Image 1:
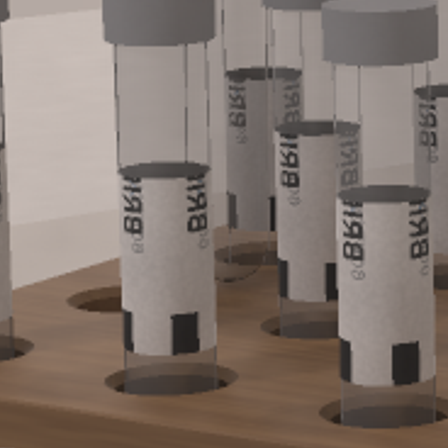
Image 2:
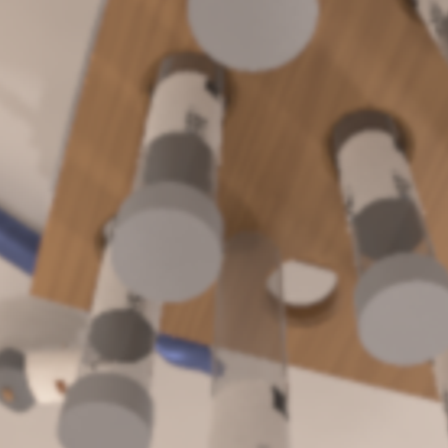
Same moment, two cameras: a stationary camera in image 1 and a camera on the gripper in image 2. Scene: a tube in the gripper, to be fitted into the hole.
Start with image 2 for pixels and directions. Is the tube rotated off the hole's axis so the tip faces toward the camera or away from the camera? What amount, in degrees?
away, 1°

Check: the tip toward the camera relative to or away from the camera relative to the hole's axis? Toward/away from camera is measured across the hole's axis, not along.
toward

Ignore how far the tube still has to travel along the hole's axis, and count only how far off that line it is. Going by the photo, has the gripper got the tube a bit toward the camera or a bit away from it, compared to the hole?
A bit toward the camera, 13.6 mm.

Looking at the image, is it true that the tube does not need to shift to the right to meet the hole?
No

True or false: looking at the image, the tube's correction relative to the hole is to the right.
True
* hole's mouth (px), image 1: (127, 298)
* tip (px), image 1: (229, 280)
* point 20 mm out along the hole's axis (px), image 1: (123, 175)
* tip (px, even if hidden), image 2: (249, 246)
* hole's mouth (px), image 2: (302, 293)
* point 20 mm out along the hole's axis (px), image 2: (307, 351)
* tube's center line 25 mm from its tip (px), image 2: (249, 316)
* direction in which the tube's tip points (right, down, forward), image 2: [0.00, -0.49, 0.87]
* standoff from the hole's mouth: 0.8 mm
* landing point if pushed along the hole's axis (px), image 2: (249, 244)
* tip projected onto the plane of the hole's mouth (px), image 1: (229, 285)

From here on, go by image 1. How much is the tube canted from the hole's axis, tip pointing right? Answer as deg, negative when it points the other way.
-1
